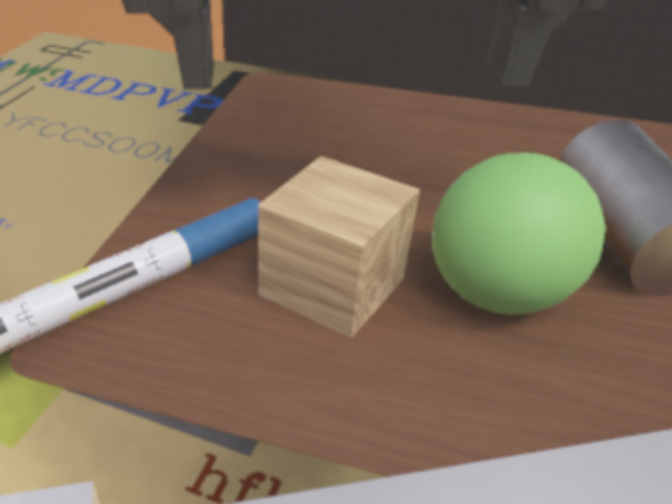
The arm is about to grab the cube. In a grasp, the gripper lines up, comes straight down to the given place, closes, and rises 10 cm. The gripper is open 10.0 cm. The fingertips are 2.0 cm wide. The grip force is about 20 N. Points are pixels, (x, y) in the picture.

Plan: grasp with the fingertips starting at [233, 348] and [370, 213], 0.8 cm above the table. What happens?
It's held firmly, and lifts cleanly.
